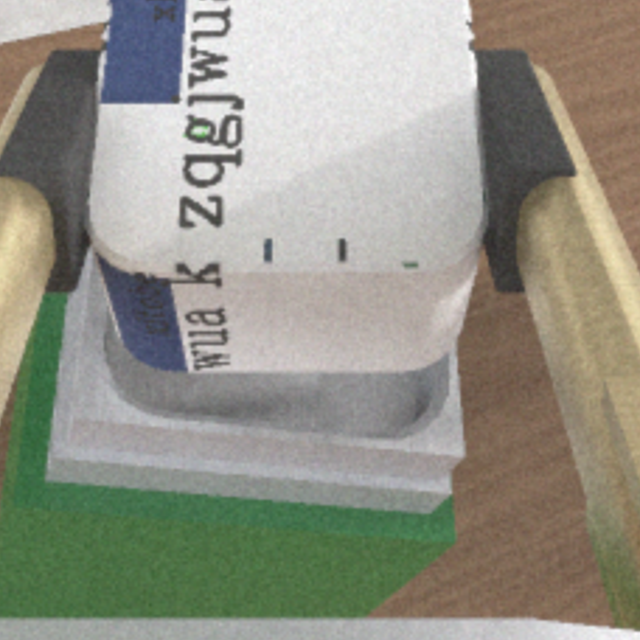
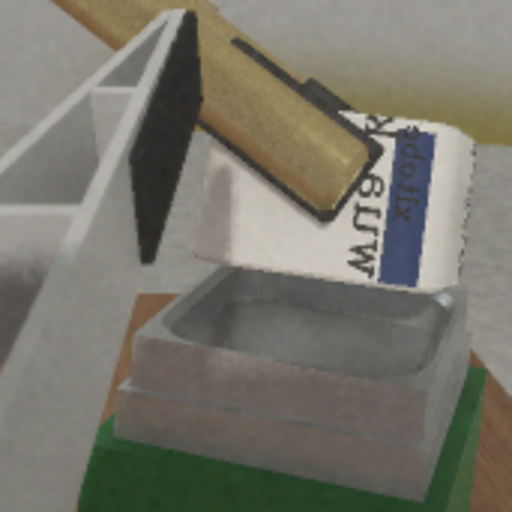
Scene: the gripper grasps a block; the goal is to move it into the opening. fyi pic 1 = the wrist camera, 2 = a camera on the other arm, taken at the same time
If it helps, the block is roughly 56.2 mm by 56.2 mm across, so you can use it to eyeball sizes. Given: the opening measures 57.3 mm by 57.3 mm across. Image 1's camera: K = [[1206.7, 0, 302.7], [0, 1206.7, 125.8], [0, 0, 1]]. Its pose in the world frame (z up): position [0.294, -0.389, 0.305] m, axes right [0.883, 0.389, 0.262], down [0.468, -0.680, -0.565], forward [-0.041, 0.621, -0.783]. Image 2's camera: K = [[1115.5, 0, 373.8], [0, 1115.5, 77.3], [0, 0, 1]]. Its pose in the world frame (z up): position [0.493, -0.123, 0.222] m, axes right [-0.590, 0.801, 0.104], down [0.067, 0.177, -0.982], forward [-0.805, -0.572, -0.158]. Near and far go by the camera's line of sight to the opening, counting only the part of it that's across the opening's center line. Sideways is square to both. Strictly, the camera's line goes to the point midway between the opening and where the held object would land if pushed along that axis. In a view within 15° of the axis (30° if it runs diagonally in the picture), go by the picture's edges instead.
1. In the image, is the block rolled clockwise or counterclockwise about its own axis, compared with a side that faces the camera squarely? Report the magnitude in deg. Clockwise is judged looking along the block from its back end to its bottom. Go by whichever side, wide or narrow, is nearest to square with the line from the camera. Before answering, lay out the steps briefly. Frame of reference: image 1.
Across its bottom, its midline runs from (129, 218) to (448, 218)
Square to the camera, that would run from (129, 221) to (448, 215)
So it's rolled about 1° clockwise
So: clockwise, 1°
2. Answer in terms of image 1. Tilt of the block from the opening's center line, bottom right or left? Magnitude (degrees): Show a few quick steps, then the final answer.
Bottom at (289, 218)
30 mm back along its center line: (287, 118)
If it were straight, that would be at (339, 118)
The difference has a component of 46.1 px left
At about 6.66 px/mm, that's 46.1 / 6.66 = 6.9 mm
Its back end leans asin(6.9 / 30) = 13° that way, so its bottom points right
So: right, 13°
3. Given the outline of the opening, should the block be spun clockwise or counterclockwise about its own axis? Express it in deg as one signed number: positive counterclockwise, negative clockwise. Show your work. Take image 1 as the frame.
Across its bottom, its midline runs from (129, 218) to (448, 218)
Matched to the opening, that would run from (129, 218) to (448, 218)
So it's rolled about 0°
So: 0
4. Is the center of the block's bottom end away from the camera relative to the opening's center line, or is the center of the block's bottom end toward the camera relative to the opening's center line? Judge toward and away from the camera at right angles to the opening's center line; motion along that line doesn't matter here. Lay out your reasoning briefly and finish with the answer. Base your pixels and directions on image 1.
Image 1: bottom at (289, 218), opening at (278, 261)
Image 2: bottom at (333, 271), opening at (317, 310)
Let g be the gap along the axis, d the offset away from image 1's camera, and s the offset to the right in image 1
s ≈ -1.7 mm
In image 1 it looks 7.3 mm out along the axis: 0.53 g + 0.85 d + 0.01 s = 7.3
In image 2 it looks 9.2 mm out along the axis: 0.93 g - 0.21 d - 0.29 s = 9.2
Solving: g = 9.9 mm, d = 2.4 mm
So: away
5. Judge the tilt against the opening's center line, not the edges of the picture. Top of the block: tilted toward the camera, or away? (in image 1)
Toward
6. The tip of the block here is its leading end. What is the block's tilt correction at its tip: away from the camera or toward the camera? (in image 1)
The tip needs 8° toward the camera.
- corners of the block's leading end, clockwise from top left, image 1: (141, 89), (438, 89), (460, 368), (116, 368)
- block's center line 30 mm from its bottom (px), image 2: (350, 144)
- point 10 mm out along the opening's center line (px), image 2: (321, 269)
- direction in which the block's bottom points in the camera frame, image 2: [-0.13, 0.99, -0.11]
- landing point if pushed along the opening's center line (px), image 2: (329, 311)
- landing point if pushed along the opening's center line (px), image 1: (275, 246)
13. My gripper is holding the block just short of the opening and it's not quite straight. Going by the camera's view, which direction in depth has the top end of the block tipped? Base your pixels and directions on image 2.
Away from the camera
